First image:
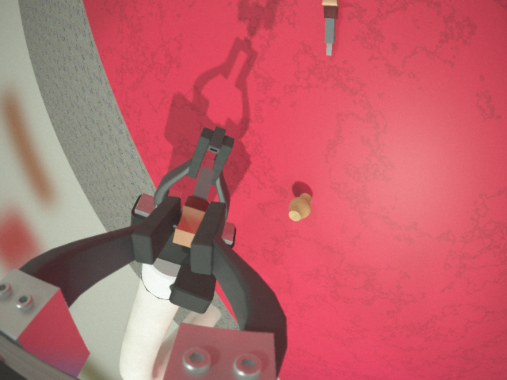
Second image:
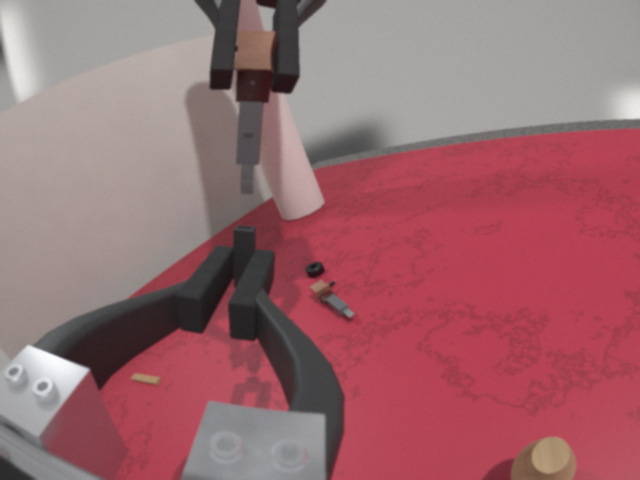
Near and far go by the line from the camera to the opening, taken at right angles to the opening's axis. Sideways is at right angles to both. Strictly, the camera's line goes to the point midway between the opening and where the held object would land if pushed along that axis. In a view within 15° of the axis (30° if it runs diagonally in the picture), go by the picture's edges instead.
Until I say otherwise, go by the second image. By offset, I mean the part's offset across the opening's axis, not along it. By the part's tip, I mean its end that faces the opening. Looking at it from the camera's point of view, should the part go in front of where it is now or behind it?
front

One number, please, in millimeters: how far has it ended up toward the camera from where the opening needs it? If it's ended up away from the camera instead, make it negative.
-1 mm

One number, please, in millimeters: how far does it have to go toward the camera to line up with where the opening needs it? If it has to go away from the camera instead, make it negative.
+1 mm
